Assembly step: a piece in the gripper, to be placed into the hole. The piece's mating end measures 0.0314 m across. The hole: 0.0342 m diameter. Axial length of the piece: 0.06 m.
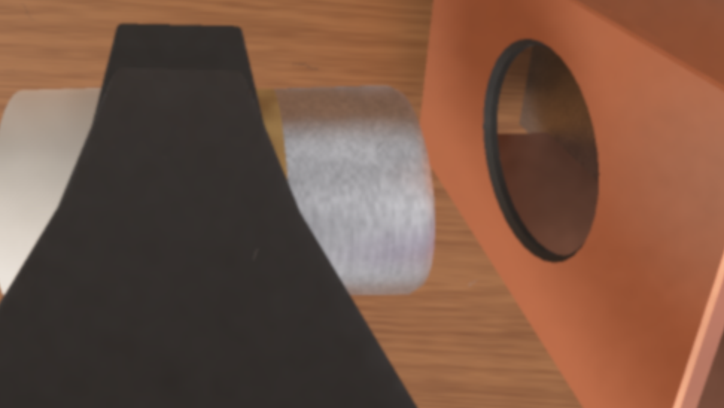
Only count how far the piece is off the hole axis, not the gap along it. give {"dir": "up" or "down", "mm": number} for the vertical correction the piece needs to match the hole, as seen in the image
{"dir": "up", "mm": 6}
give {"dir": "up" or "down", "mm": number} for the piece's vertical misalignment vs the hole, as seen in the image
{"dir": "down", "mm": 6}
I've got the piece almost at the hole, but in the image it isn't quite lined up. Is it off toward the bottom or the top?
bottom
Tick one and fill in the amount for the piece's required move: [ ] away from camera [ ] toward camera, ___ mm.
Away from camera, 7 mm
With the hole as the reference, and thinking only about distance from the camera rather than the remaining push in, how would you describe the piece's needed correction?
Further from the camera
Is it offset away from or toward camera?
Toward
